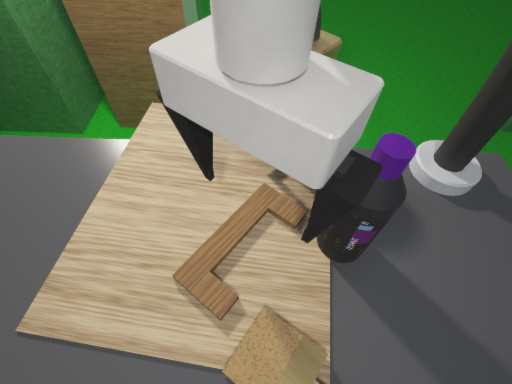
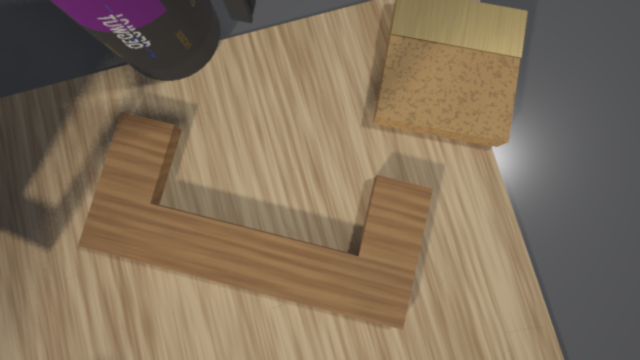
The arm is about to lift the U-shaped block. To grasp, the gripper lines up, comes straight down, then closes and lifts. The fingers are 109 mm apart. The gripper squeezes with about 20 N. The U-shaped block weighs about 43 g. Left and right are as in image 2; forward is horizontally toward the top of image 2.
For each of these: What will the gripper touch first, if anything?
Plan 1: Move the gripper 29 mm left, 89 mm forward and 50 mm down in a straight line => The bottle
